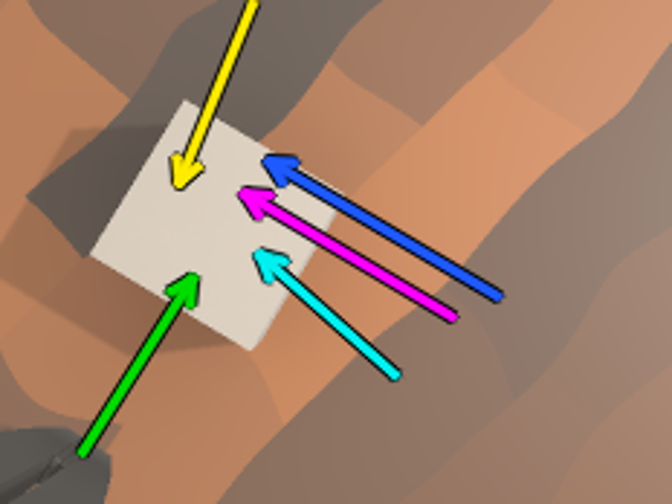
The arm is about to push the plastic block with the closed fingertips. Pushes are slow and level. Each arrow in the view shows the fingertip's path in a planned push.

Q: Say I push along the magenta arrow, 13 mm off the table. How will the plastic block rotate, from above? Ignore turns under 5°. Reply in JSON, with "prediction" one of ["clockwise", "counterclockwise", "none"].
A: {"prediction": "counterclockwise"}
